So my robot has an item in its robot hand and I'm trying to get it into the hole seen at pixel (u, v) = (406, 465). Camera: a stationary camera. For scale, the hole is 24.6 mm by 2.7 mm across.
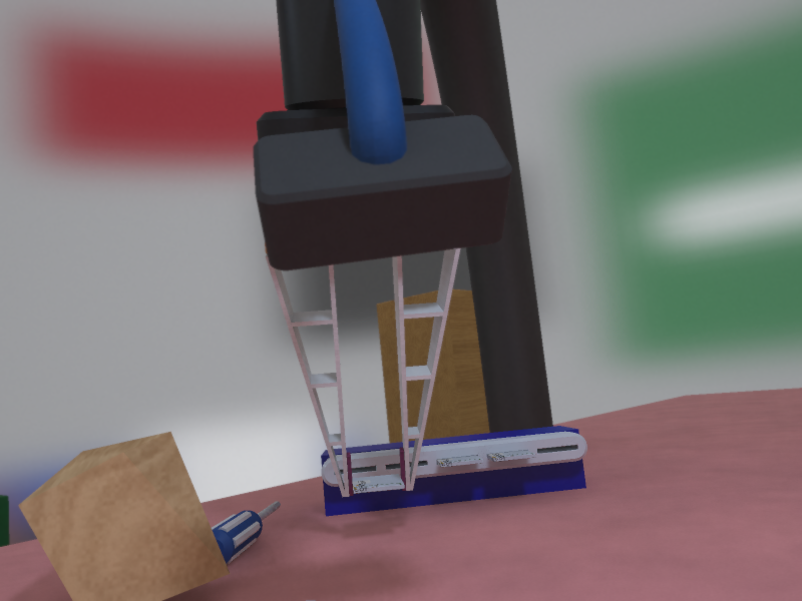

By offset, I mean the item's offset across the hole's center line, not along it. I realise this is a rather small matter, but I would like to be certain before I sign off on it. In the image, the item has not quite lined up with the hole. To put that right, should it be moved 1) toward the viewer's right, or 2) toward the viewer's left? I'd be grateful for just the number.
1
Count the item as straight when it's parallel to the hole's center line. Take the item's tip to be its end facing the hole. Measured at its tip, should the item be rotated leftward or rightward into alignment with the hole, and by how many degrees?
Rightward, 3°
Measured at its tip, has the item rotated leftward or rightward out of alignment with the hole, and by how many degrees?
Leftward, 3°
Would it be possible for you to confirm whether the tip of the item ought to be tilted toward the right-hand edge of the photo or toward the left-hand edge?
It ought to be tilted toward the right-hand edge.
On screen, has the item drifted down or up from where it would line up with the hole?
Down
